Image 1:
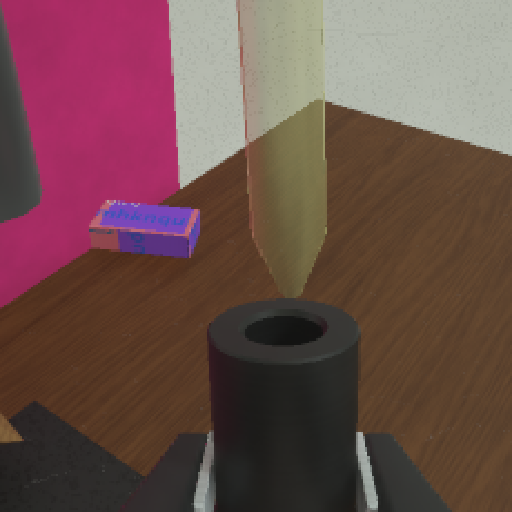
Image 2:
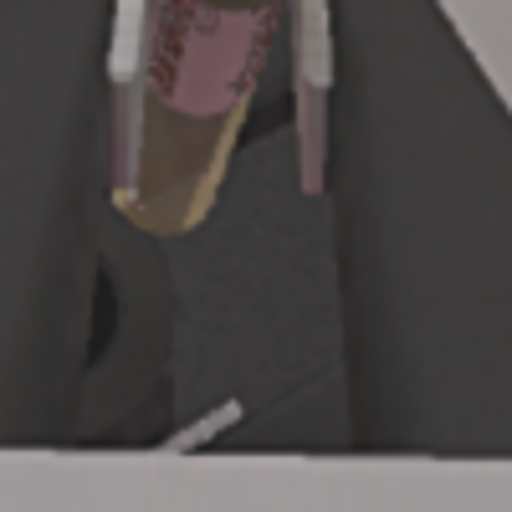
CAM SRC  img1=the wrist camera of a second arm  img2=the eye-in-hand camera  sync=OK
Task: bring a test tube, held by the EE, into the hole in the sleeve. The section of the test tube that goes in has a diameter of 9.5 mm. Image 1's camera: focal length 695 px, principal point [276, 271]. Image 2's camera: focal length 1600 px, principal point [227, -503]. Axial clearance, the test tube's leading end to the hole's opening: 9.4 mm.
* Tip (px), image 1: [291, 294]
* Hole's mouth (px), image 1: [283, 326]
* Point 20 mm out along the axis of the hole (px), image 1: [281, 196]
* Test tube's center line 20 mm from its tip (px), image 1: [285, 142]
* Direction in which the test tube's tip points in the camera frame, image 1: [0.04, 0.92, 0.39]
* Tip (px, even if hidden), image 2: [154, 212]
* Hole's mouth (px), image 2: [57, 309]
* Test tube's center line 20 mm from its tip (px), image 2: [177, 132]
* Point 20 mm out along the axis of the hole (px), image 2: [55, 241]
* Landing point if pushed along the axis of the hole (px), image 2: [151, 244]
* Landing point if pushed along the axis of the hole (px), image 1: [292, 359]
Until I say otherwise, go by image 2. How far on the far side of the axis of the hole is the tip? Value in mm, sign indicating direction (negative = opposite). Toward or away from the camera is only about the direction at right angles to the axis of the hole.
6.1
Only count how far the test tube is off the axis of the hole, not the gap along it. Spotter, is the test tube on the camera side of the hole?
No
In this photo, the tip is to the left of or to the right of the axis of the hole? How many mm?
8.9 mm right
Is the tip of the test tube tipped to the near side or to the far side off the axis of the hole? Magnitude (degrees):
0°
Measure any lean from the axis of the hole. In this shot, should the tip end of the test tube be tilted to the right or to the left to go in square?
It should be tilted to the right.
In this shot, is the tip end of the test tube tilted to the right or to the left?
It's tilted to the left.
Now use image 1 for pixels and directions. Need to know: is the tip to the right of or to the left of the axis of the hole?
Right
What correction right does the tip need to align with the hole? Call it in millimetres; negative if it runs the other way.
-1.2
